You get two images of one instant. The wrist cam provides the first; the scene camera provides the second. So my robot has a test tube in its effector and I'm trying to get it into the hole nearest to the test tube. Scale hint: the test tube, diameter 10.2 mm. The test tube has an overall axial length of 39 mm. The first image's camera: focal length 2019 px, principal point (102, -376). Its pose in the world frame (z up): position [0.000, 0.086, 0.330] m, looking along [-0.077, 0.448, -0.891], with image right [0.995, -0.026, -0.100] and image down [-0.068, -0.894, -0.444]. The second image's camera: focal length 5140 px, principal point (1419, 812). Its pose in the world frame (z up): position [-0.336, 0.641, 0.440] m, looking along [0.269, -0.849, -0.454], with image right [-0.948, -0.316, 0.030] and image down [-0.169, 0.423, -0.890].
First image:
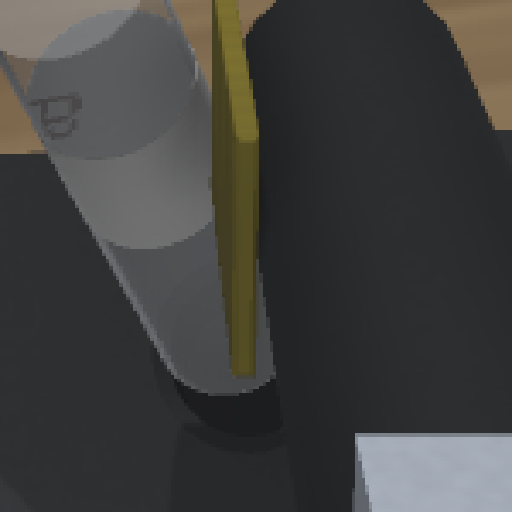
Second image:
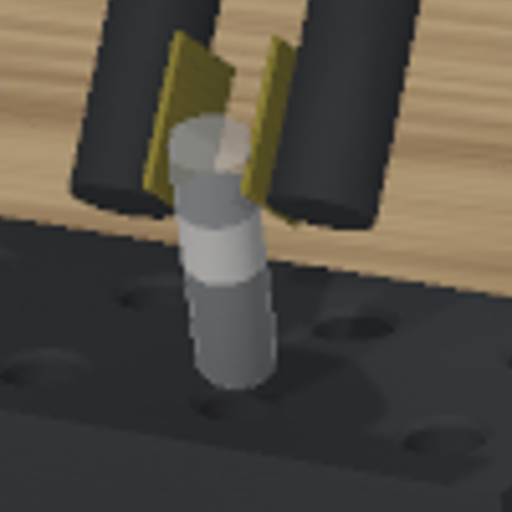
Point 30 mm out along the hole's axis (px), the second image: (222, 180)
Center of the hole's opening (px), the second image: (240, 400)
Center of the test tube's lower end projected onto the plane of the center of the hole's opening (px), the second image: (240, 403)
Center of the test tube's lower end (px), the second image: (237, 363)
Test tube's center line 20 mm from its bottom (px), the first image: (152, 166)
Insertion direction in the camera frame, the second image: [-0.03, 0.89, 0.45]
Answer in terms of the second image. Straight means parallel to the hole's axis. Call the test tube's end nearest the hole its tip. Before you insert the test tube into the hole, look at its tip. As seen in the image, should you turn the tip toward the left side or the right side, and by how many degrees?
The left side, 2 degrees
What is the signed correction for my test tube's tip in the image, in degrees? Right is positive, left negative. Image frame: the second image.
-2°
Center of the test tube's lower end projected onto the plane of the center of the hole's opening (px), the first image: (236, 339)
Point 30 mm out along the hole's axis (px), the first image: (225, 286)
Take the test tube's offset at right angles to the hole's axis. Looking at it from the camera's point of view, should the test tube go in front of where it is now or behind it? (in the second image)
behind
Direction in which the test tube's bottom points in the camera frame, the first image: [0.29, 0.72, 0.64]
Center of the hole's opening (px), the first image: (245, 352)
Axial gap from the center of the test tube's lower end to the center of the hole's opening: 5.6 mm
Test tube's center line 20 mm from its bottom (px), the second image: (223, 252)
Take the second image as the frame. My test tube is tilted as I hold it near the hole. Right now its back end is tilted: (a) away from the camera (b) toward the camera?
b
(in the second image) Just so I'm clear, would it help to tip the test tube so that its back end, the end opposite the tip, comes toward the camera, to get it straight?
No
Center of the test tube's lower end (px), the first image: (232, 329)
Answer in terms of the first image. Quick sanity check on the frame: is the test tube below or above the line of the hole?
Above
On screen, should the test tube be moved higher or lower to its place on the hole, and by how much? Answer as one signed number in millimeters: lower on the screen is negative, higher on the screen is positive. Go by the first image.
-0.8 mm
